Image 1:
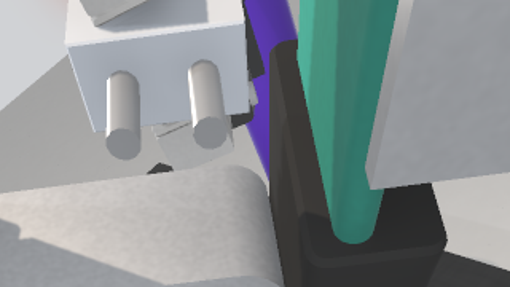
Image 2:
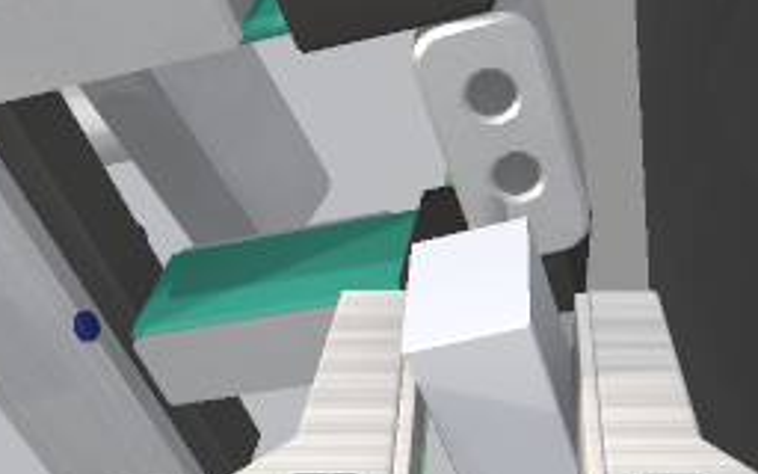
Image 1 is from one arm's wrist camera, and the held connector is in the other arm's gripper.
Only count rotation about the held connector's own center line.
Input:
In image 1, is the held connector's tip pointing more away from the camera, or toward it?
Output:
toward
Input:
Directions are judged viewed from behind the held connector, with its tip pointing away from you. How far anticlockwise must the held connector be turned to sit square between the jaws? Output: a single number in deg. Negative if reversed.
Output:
-16
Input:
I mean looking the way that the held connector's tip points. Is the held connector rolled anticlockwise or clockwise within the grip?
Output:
anticlockwise
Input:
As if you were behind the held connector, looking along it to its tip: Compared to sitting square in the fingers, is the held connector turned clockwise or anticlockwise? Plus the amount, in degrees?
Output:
anticlockwise, 16°
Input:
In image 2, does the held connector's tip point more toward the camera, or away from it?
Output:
away
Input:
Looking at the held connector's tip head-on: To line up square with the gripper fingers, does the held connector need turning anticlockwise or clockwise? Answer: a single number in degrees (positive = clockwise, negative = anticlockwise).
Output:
-16
